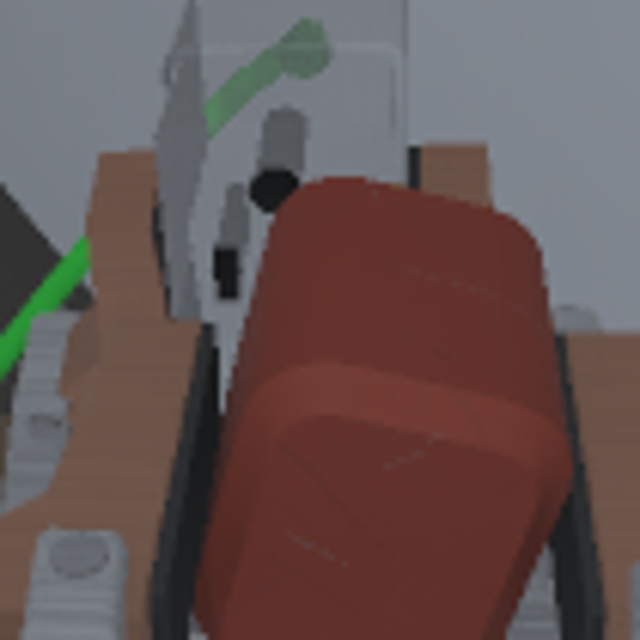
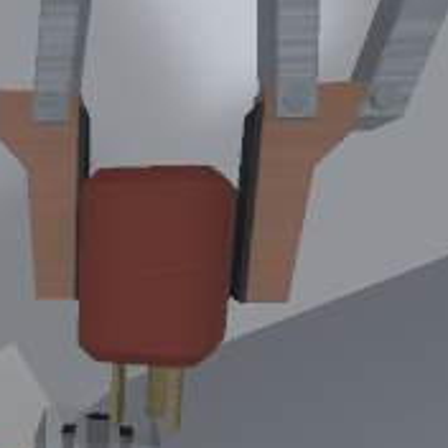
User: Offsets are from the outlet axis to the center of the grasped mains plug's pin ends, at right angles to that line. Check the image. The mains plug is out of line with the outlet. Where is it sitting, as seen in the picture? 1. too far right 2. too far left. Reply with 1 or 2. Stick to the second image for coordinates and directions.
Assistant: 1

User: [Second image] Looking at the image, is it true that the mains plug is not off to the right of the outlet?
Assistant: No

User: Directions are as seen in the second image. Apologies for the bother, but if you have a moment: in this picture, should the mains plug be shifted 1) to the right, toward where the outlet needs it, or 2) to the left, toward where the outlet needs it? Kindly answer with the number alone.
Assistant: 2
